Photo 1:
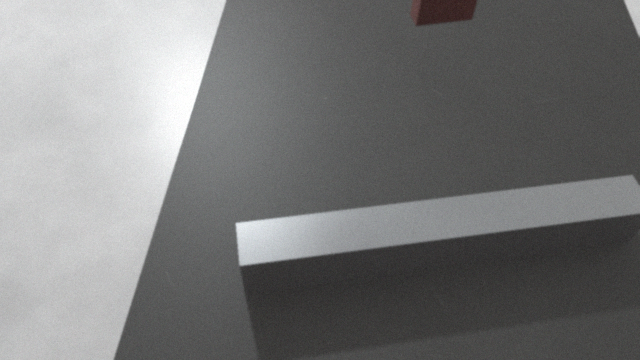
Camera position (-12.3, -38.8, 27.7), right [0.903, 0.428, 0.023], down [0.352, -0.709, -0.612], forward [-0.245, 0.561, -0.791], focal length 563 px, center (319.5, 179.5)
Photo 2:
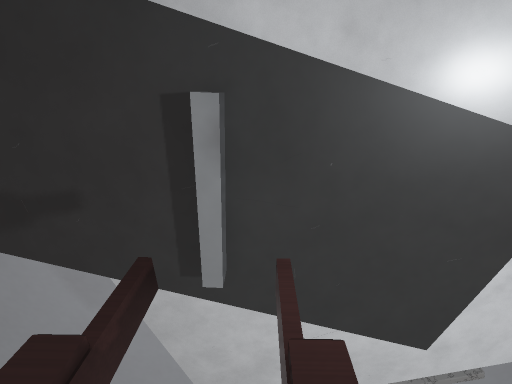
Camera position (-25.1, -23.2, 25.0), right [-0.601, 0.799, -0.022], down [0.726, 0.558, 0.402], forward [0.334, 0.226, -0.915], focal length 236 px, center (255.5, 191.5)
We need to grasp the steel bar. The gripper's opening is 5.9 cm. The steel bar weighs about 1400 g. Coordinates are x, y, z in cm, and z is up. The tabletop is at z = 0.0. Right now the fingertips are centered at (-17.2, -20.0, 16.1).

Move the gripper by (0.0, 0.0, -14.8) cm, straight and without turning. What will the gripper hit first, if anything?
The steel bar

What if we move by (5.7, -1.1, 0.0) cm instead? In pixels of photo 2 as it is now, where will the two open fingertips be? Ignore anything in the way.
(90, 324) and (195, 326)

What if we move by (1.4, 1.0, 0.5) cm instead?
(156, 307) and (274, 309)
